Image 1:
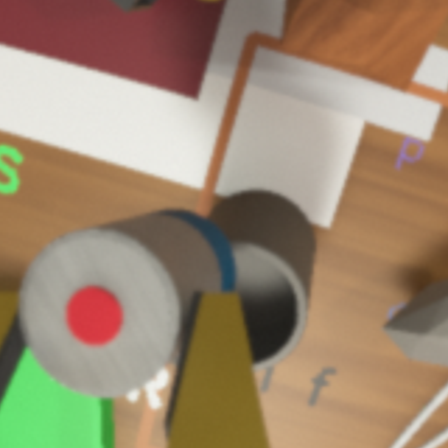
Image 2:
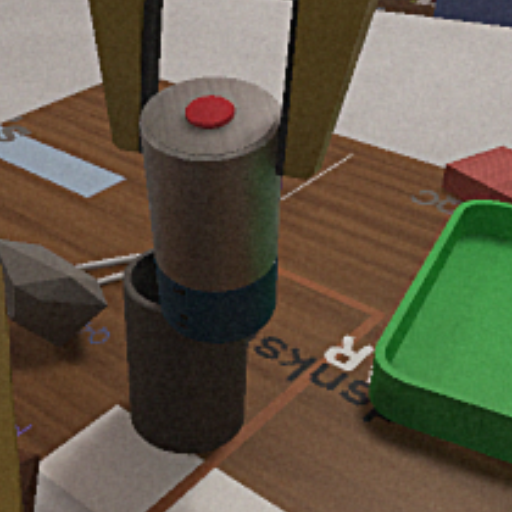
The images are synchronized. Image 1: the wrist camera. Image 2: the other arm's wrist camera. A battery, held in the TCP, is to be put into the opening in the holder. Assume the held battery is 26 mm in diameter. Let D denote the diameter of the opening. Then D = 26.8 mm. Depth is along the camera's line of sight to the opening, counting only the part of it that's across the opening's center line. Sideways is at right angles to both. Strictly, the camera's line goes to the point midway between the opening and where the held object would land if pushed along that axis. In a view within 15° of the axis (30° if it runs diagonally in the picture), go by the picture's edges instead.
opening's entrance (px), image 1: [236, 310]
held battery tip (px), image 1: [175, 271]
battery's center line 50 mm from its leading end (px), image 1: [95, 315]
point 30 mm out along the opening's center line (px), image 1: [215, 373]
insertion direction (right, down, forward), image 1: [0.02, -0.36, 0.93]
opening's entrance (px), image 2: [186, 275]
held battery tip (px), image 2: [218, 299]
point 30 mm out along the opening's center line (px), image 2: [185, 162]
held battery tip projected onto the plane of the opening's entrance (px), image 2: [217, 309]
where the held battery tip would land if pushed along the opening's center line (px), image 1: [177, 266]

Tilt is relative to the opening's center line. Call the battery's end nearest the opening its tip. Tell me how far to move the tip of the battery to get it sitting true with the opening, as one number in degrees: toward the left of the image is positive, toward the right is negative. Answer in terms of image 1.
7°

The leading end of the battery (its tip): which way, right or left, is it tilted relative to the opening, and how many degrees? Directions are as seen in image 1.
Right, 7°

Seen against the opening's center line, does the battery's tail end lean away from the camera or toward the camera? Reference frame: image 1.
toward

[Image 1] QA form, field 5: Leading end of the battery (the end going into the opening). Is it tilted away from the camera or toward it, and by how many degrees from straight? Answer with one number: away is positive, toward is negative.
10°

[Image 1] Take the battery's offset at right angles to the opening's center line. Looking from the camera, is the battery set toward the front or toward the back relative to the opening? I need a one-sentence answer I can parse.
It is set toward the front.

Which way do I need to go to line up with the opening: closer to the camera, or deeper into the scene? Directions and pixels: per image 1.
Deeper into the scene.

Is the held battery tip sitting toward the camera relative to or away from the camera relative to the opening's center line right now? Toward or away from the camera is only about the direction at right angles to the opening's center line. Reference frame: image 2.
toward

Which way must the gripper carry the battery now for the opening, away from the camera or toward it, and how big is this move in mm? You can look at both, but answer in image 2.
Away from the camera, 13.6 mm.
